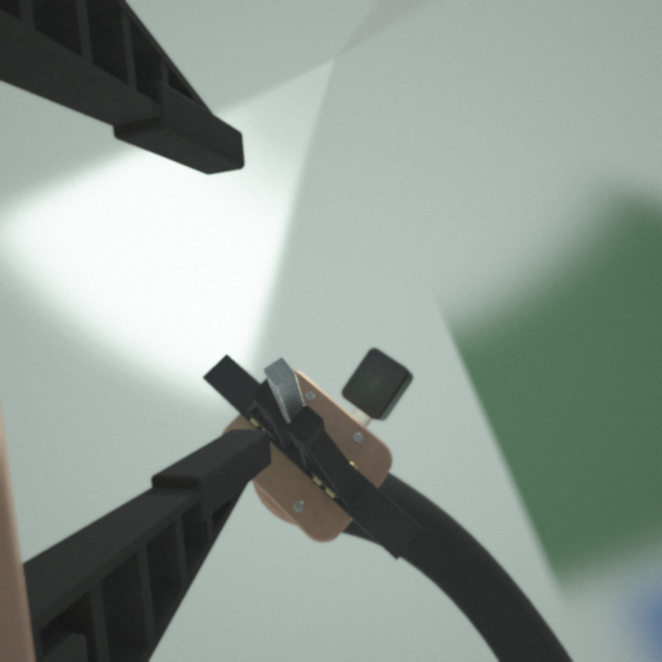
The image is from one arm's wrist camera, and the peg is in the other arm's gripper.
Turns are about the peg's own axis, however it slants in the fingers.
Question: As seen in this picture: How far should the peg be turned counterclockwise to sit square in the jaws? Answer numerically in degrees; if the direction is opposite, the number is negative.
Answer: 13
